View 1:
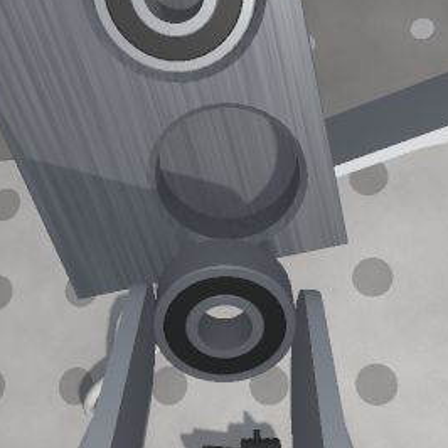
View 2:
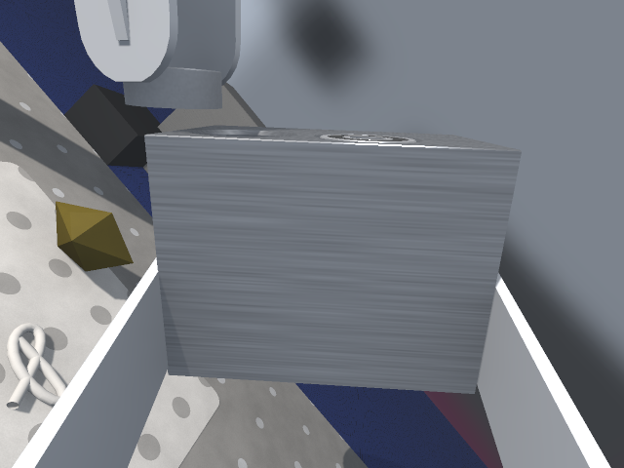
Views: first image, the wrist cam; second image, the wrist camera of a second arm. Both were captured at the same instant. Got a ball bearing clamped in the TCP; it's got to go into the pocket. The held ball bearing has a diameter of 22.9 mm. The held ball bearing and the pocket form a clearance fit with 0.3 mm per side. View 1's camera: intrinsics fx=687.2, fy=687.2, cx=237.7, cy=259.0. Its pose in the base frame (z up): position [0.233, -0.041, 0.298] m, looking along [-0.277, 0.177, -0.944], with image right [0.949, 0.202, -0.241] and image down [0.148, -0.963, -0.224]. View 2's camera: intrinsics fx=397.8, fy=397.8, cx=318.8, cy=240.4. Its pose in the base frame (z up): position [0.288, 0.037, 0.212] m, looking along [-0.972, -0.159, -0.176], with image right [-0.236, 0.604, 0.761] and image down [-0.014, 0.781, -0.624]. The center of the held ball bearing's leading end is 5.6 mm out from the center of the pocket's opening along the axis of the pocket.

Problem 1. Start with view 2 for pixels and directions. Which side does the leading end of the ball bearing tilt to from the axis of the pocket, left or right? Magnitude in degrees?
Left, 1°
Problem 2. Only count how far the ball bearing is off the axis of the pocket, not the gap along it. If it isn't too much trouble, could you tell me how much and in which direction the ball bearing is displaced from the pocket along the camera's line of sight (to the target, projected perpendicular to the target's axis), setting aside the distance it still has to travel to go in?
10 mm away from the camera
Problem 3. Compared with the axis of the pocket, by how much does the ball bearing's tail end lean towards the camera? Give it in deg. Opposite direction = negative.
3
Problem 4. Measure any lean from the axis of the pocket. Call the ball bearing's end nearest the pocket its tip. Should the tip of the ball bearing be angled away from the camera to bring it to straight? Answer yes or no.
no
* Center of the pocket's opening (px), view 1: [227, 180]
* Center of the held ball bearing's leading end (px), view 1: [224, 297]
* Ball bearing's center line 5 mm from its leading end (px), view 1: [224, 314]
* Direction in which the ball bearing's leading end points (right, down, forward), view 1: [-0.03, -0.51, 0.86]
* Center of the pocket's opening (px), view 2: [244, 132]
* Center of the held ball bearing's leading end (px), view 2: [175, 105]
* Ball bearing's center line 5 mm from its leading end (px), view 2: [174, 84]
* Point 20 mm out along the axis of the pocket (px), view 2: [242, 41]
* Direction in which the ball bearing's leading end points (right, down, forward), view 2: [-0.06, 0.93, 0.35]
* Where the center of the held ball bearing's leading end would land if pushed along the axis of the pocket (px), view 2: [177, 128]
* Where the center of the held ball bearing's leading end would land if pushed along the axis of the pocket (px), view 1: [224, 279]
